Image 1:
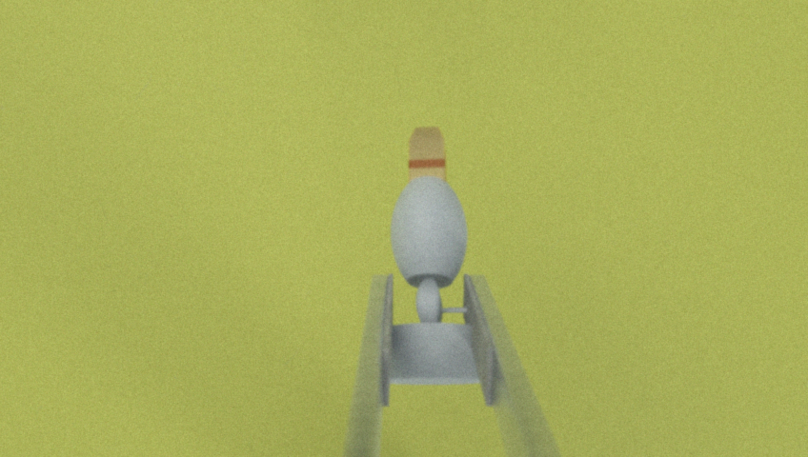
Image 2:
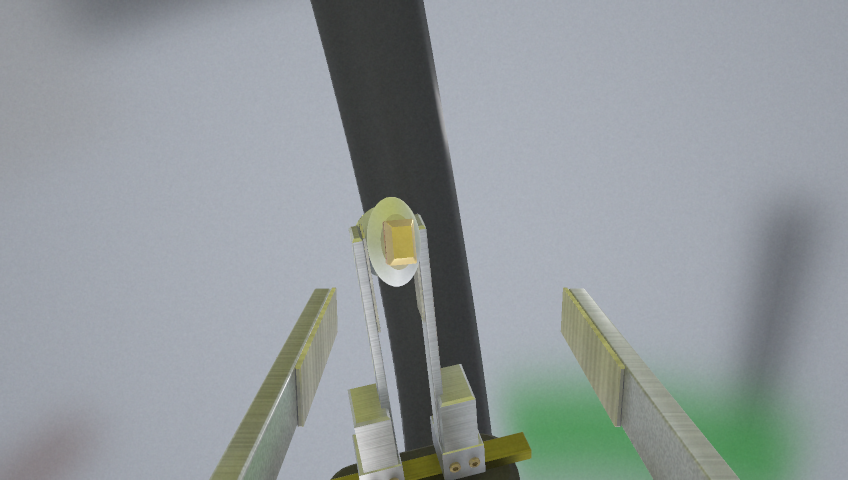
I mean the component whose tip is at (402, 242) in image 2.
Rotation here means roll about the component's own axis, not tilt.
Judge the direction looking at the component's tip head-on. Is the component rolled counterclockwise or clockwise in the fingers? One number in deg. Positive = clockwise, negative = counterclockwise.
+6.0
